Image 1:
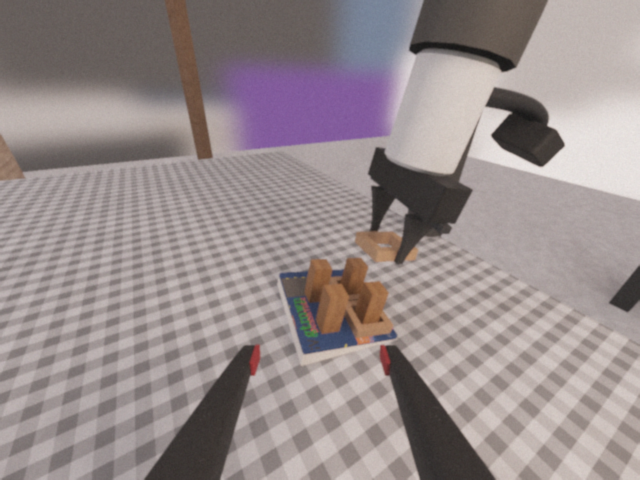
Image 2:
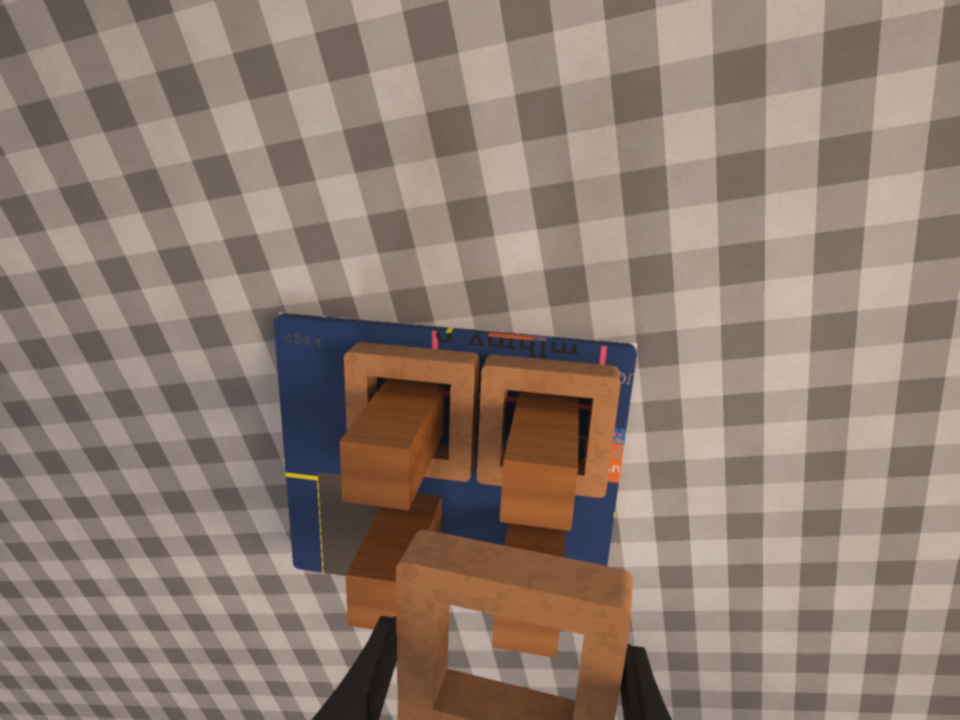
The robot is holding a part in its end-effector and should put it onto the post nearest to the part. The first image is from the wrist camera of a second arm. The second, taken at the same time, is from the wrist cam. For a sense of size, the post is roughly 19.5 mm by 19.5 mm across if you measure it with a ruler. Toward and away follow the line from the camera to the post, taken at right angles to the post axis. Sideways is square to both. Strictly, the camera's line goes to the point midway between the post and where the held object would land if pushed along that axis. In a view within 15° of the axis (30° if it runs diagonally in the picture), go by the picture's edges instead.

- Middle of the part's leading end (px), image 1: (383, 250)
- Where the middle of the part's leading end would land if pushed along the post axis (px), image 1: (371, 286)
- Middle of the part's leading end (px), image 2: (513, 633)
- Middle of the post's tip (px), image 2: (537, 495)
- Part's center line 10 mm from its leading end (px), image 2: (503, 672)
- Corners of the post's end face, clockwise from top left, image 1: (363, 282), (379, 281), (389, 293), (372, 294)
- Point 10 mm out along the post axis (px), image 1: (378, 279)
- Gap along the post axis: 44 mm
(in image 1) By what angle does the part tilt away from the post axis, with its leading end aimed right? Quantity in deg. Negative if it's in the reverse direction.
4
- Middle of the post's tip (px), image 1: (376, 287)
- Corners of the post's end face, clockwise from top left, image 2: (503, 459), (577, 468), (570, 530), (499, 521)
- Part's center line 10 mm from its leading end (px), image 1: (386, 240)
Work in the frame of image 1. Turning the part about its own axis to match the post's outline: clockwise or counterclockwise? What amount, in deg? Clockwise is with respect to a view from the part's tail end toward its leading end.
0°
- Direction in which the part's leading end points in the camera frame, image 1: [-0.13, 0.91, 0.39]
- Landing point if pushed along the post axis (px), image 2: (530, 510)
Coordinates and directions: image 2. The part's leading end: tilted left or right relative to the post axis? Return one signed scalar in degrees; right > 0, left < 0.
6
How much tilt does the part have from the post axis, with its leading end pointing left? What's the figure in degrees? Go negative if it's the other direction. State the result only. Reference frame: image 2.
-6
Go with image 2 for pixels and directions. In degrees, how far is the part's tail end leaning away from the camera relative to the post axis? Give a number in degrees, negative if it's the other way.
1
